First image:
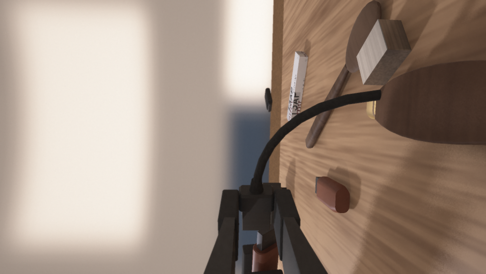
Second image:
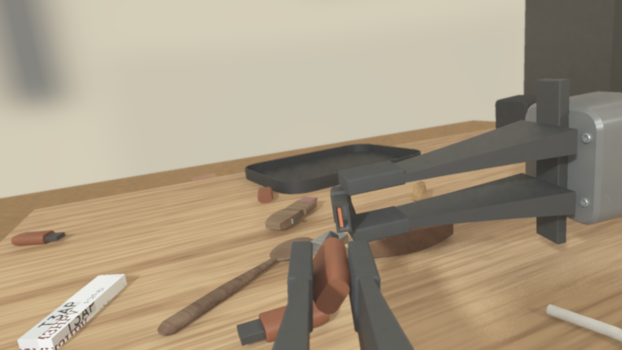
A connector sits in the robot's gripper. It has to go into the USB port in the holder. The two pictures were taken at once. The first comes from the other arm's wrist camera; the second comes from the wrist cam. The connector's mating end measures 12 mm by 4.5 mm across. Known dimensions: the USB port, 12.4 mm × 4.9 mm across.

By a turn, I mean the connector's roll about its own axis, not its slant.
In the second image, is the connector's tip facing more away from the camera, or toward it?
Away
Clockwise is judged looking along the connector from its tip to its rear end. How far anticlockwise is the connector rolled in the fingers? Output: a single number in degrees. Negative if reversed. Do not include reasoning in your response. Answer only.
+30
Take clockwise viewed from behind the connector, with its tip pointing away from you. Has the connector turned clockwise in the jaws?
Yes
